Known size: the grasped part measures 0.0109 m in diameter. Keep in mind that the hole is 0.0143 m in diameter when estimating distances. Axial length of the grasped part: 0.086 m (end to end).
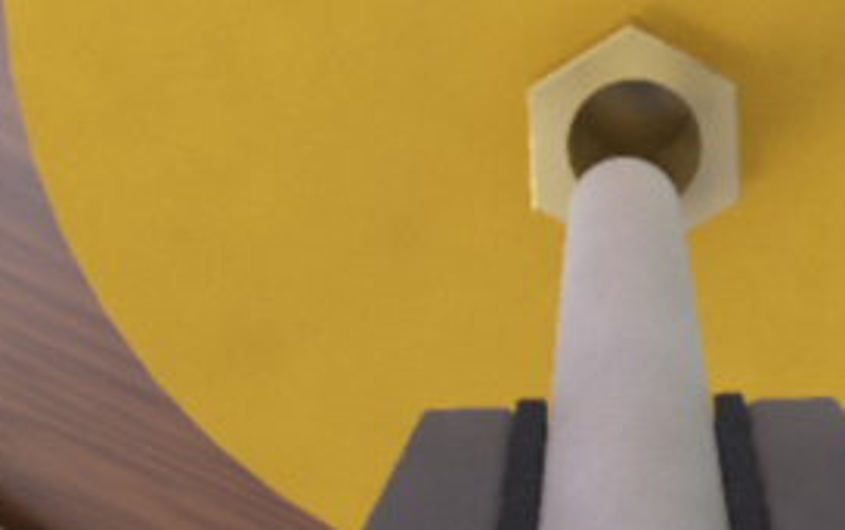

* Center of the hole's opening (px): (634, 146)
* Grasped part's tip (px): (624, 213)
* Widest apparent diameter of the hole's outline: 136 px
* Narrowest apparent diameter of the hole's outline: 134 px
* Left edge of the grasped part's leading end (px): (568, 213)
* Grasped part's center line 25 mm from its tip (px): (626, 291)
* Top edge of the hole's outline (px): (634, 78)
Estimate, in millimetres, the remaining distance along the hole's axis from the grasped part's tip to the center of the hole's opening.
Unclear from nearly end-on: roughly 9 to 29 mm. A side view would settle it.
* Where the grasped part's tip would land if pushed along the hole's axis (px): (625, 178)
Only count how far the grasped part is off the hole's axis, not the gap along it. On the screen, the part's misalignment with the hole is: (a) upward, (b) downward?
(b) downward
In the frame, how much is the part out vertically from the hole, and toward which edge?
3 mm, toward the bottom edge
